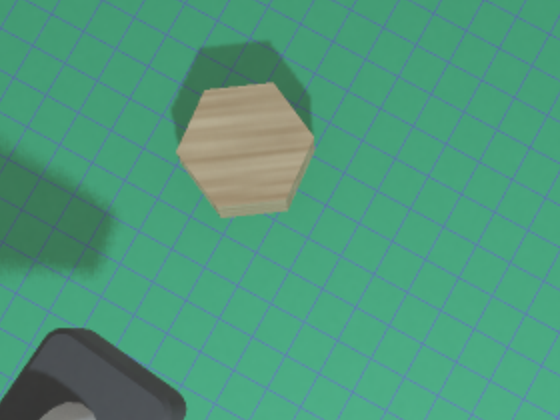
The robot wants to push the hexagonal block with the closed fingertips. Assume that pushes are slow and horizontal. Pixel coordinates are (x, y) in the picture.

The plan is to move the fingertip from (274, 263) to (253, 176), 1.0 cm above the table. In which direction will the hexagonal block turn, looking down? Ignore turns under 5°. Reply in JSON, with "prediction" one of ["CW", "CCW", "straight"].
{"prediction": "straight"}
